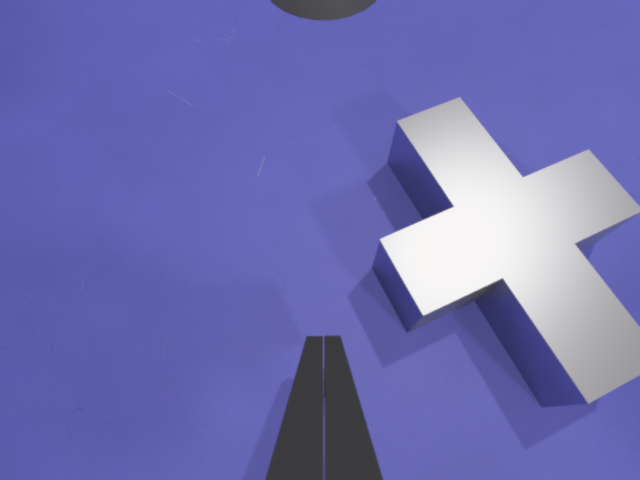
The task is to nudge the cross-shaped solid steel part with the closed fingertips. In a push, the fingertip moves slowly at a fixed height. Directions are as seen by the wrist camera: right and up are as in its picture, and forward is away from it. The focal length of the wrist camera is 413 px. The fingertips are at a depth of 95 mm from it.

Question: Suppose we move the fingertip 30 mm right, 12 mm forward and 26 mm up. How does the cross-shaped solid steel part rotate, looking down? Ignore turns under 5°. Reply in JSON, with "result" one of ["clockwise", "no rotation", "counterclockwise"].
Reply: {"result": "clockwise"}

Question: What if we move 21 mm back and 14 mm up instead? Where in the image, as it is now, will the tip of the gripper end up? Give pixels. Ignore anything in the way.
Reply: [324, 306]

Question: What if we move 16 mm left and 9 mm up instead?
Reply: [252, 315]

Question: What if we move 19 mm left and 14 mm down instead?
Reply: [241, 413]

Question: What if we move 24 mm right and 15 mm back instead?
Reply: [448, 375]

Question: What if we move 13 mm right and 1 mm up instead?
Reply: [377, 350]
